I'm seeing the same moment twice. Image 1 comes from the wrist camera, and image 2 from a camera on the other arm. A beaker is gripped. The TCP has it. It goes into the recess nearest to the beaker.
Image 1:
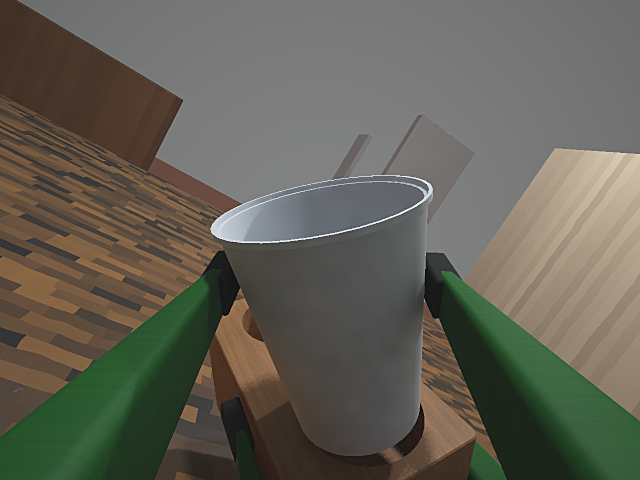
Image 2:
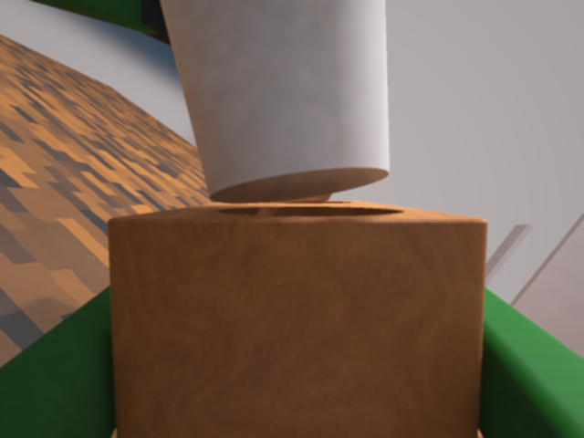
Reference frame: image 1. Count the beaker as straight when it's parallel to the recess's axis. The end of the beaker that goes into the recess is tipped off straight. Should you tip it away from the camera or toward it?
away
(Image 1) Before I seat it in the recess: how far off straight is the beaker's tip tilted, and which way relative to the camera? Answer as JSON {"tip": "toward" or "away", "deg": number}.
{"tip": "toward", "deg": 2}
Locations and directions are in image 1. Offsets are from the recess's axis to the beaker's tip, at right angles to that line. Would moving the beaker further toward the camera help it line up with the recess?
No
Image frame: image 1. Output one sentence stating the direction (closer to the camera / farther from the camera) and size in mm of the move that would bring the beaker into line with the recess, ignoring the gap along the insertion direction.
Move it 3 mm farther from the camera.
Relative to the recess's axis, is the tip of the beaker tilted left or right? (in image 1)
right
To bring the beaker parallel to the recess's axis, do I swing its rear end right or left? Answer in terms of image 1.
right
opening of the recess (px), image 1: (361,408)
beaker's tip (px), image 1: (357,402)
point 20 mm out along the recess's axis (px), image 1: (363,370)
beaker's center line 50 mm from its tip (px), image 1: (336,291)
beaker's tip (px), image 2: (299,189)
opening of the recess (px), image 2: (309,210)
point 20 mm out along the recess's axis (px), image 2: (309,136)
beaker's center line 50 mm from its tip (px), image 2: (275,14)
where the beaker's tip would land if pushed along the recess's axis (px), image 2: (299,210)
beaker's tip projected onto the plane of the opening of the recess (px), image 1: (357,413)
